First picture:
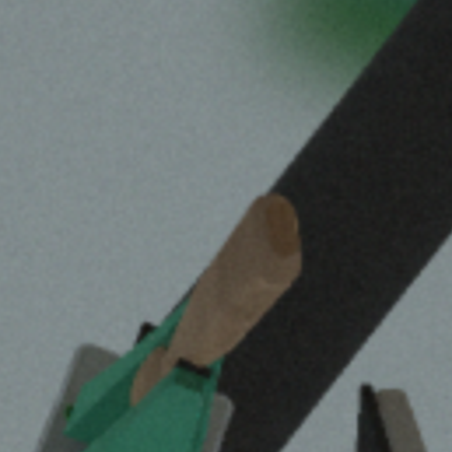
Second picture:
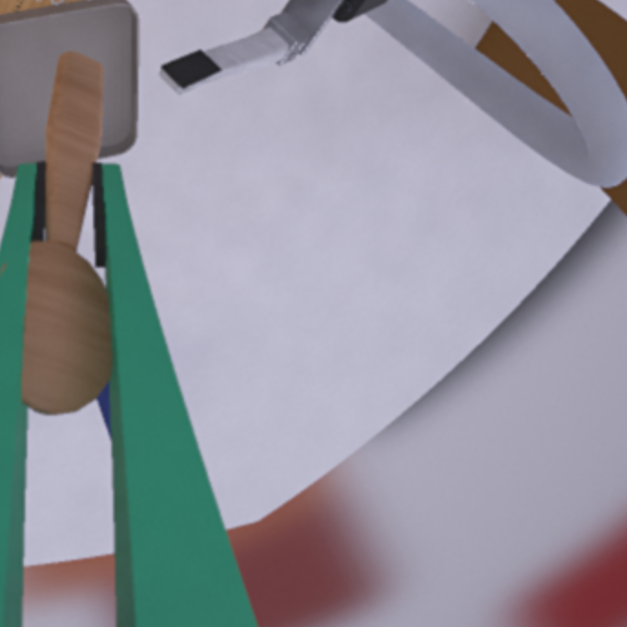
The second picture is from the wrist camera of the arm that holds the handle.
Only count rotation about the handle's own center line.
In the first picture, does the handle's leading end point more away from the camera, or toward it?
toward

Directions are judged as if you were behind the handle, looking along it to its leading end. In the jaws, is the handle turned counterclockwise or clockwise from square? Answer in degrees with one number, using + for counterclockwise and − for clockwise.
-24
